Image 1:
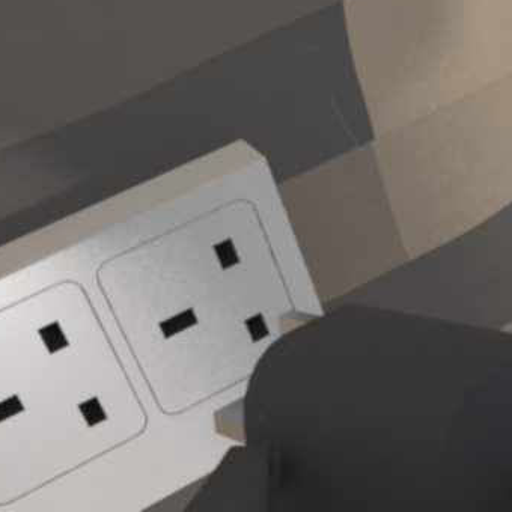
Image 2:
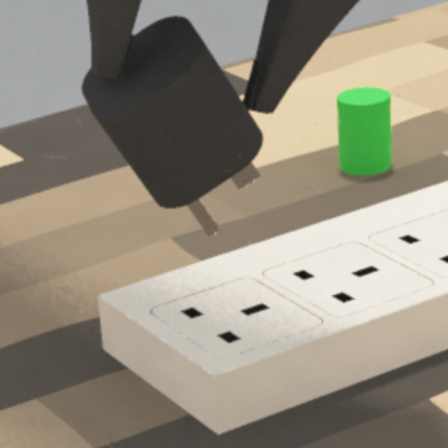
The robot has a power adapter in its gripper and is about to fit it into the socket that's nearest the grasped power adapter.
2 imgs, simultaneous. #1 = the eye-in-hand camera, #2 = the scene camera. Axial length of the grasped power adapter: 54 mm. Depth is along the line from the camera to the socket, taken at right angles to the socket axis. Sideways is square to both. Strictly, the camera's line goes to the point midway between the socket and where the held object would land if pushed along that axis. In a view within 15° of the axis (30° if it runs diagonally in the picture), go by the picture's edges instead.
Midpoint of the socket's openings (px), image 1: [207, 309]
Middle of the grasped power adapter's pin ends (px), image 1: [256, 397]
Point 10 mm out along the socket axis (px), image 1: [217, 326]
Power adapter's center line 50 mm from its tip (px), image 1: [485, 472]
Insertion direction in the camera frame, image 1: [-0.35, -0.23, 0.91]
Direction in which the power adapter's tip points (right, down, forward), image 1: [-0.74, -0.02, 0.67]
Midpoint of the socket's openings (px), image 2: [235, 316]
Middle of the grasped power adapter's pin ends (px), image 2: [228, 194]
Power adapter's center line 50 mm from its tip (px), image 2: [148, 77]
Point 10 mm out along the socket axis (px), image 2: [233, 287]
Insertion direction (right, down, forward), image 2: [0.10, 0.88, 0.46]
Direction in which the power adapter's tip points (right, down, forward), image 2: [0.51, 0.63, 0.58]
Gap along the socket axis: 41.8 mm
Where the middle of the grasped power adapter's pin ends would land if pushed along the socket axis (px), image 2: [236, 316]
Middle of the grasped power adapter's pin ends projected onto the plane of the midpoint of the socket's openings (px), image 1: [205, 309]
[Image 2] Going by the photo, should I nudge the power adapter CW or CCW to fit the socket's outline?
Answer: Nudge it 18° CCW.
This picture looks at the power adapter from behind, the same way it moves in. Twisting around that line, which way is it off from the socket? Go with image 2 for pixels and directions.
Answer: Clockwise.
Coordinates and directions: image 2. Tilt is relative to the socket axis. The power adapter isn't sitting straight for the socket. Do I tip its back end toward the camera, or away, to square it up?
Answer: Away
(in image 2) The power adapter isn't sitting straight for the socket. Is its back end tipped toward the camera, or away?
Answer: Toward
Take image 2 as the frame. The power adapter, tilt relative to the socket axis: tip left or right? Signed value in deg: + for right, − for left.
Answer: 25
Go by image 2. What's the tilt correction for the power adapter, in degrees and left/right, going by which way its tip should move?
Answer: 25° left
